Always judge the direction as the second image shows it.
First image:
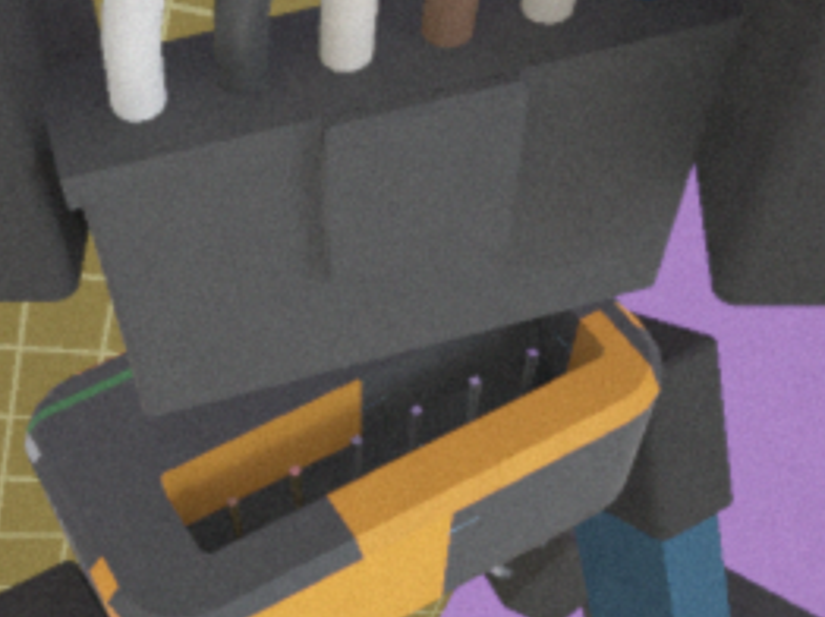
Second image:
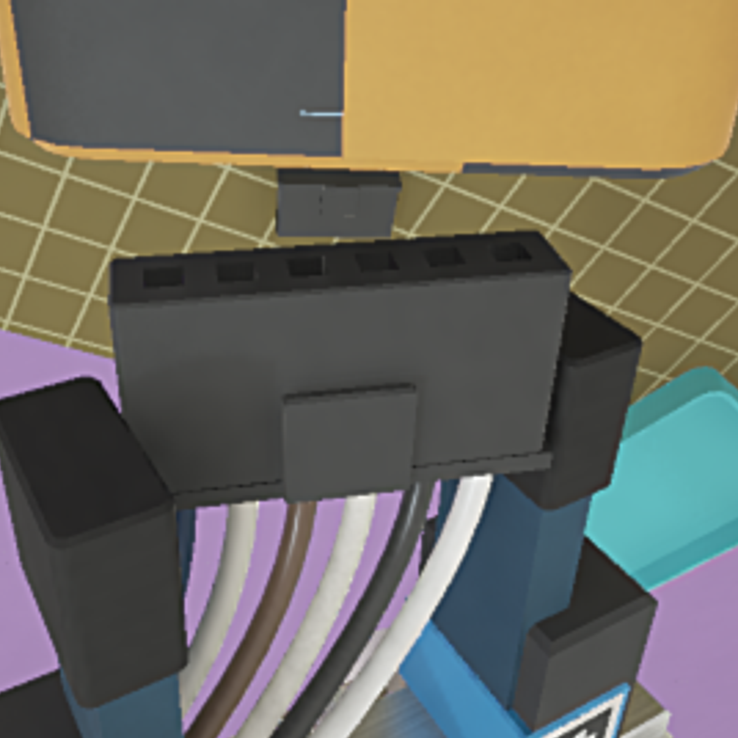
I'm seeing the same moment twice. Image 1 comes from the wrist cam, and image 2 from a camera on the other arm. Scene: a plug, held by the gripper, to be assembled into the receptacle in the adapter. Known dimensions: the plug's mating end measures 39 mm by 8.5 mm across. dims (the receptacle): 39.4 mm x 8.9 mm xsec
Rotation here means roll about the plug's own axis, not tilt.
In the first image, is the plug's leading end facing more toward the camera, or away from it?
Away
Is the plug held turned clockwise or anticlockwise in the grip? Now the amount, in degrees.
19° clockwise
